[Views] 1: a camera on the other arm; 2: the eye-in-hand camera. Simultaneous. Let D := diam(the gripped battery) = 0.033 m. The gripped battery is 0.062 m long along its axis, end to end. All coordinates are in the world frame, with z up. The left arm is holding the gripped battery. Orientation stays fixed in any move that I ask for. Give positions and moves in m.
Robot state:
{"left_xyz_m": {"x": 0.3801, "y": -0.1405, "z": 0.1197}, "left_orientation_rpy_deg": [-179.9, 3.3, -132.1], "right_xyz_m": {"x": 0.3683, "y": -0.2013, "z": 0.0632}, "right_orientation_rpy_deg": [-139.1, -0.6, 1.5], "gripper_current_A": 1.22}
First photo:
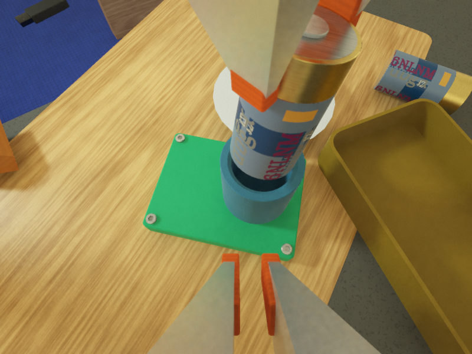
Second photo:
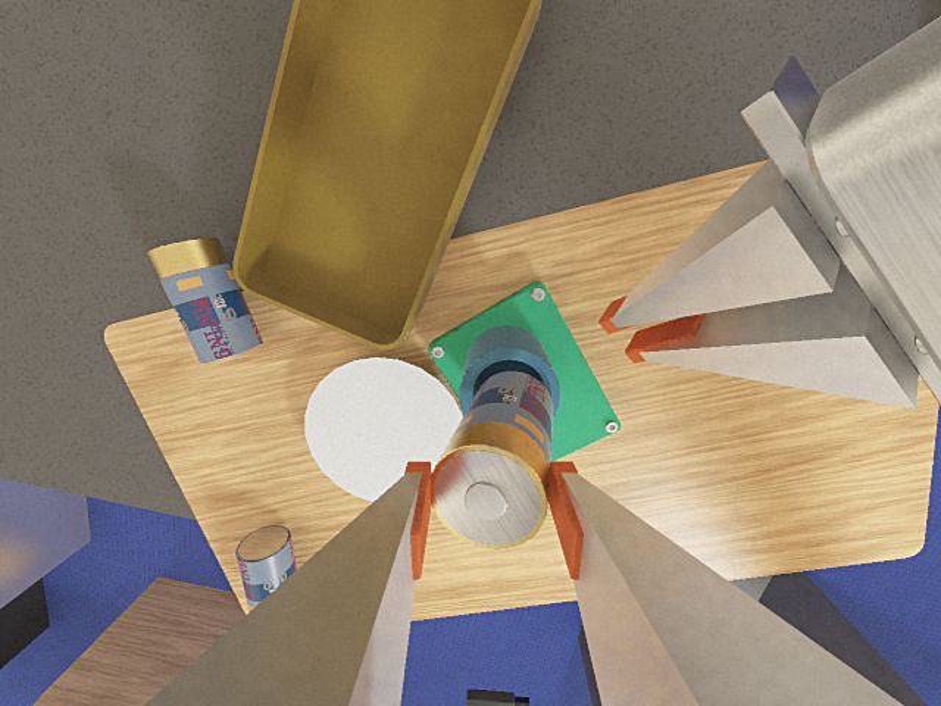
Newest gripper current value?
1.22 A
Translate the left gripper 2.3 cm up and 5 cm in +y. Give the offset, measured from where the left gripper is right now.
{"x": 0.0000, "y": 0.0500, "z": 0.0230}
